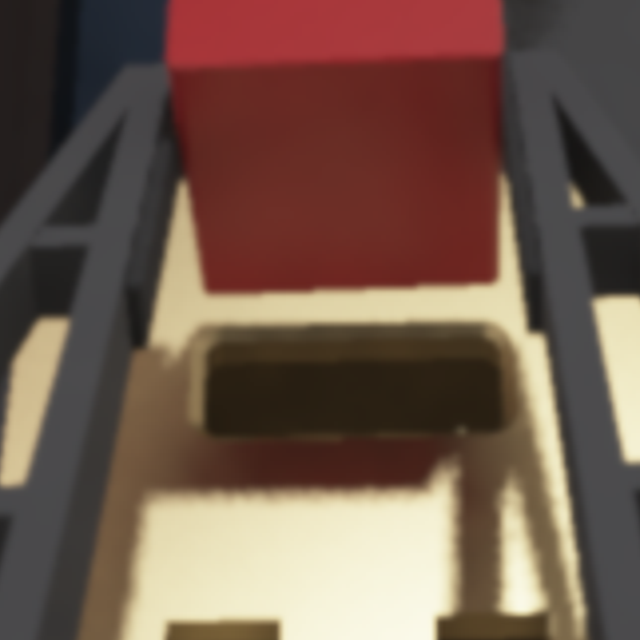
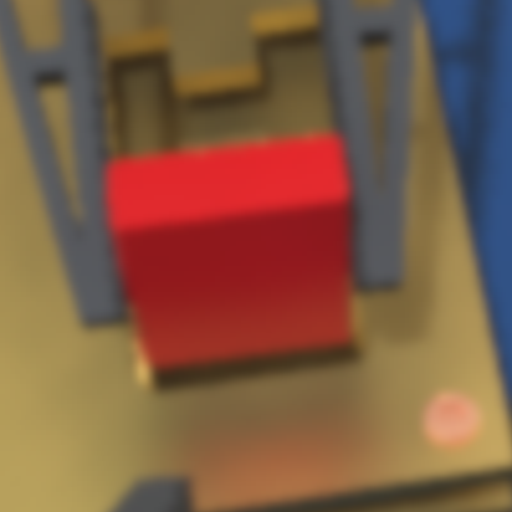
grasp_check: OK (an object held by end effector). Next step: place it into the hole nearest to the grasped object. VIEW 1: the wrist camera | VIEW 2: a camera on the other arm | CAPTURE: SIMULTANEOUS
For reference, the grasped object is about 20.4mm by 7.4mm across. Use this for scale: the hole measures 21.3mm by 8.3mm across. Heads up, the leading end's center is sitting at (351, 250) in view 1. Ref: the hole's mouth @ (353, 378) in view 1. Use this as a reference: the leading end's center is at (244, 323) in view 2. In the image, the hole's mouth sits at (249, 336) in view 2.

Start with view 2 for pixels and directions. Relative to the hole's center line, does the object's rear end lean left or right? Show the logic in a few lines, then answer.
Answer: Leading end at (244, 323)
20 mm back along its center line: (228, 197)
If it were straight, that would be at (220, 201)
The difference has a component of 8.7 px right
At about 11.55 px/mm, that's 8.7 / 11.55 = 0.8 mm
Its rear end leans asin(0.8 / 20) = 2° that way, so its leading end points left
So: Right
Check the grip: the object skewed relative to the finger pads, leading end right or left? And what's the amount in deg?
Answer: 0°
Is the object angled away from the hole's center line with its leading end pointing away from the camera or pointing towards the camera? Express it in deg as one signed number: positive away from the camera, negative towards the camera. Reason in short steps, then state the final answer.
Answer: If it were straight, the object would be seen about 33° from end-on
It's seen about 33° from end-on
Its rear end leans 33 - 33 = 0°
So: 0
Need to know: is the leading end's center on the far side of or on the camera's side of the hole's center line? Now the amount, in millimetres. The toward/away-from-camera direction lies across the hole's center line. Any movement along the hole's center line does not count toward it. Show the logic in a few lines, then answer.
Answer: View 2: leading end at (244, 323), hole at (249, 336)
View 1: leading end at (351, 250), hole at (353, 378)
Let g be the gap along the axis, d the offset away from view 2's camera, and s the offset to the right in view 2
s ≈ -0.2 mm
In view 2 it looks 1.4 mm out along the axis: 0.53 g + 0.85 d = 1.4
In view 1 it looks 8.7 mm out along the axis: 0.59 g - 0.81 d - 0.05 s = 8.7
Solving: g = 9.2 mm, d = -4.1 mm
So: 4.1 mm to the camera's side
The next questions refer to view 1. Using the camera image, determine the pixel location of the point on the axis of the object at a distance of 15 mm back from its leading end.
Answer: (340, 102)
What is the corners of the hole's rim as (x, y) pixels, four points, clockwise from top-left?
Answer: (204, 334), (499, 328), (507, 424), (200, 431)
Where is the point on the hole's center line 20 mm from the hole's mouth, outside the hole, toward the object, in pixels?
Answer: (351, 191)
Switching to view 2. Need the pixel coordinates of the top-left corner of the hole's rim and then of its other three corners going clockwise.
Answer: (142, 318), (347, 287), (358, 355), (149, 388)
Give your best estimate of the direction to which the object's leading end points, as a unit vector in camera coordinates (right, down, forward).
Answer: [-0.03, 0.48, 0.88]
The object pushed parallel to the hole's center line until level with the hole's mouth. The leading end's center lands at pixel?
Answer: (254, 371)
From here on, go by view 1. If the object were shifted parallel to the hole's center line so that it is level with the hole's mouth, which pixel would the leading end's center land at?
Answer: (352, 331)
